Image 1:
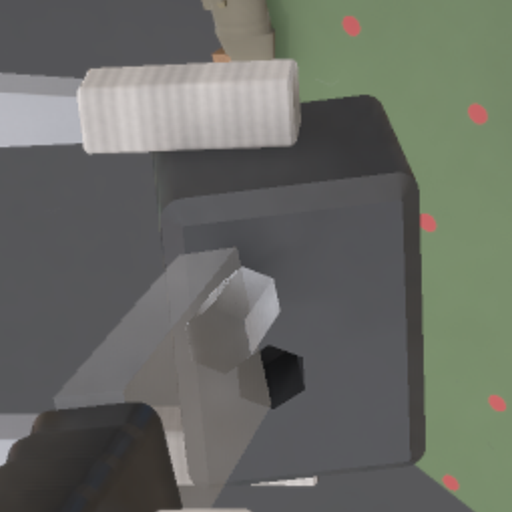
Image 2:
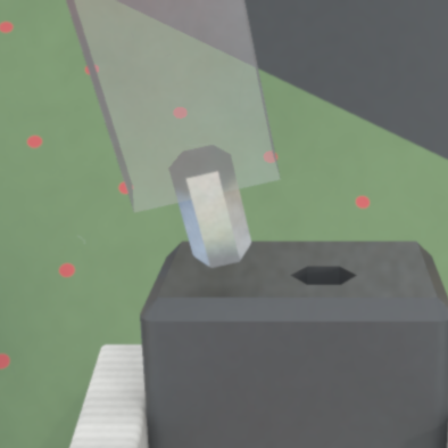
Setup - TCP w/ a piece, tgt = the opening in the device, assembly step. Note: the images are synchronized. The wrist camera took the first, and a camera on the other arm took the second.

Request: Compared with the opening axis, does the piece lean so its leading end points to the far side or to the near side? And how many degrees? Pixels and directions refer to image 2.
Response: Far side, 19 deg
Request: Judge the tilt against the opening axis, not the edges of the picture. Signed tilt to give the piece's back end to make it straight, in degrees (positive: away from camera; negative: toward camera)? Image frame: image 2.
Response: +19°
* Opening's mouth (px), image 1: (271, 377)
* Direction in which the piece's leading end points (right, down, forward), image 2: [0.15, 0.76, 0.63]
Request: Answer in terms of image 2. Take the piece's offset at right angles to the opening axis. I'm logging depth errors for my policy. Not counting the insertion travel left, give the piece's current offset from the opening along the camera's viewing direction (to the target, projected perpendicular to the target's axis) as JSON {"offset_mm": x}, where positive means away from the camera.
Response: {"offset_mm": -1.5}
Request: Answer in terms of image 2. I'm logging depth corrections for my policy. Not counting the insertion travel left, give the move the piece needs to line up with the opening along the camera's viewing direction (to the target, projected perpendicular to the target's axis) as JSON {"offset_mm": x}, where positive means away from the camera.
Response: {"offset_mm": 1.5}
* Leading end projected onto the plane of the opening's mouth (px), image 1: (245, 281)
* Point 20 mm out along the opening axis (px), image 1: (291, 471)
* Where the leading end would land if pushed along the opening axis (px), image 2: (223, 280)
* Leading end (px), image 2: (222, 250)
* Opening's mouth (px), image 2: (323, 275)
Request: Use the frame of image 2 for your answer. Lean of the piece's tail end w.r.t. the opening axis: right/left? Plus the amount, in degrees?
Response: Left, 9 deg
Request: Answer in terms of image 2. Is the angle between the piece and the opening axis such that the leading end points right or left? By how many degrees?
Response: Right, 9 deg
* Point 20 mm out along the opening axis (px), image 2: (324, 122)
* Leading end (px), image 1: (249, 297)
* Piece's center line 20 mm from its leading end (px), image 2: (186, 112)
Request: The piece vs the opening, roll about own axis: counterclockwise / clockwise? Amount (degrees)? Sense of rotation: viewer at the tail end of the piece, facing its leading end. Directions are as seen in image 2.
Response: Counterclockwise, 9 deg
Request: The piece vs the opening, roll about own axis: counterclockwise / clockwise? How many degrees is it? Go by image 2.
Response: Counterclockwise, 9 deg
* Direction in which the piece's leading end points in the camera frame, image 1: [0.32, -0.39, 0.86]
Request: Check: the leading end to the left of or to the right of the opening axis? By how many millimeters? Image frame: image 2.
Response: Left, 13.1 mm
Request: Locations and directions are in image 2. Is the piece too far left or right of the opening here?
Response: left
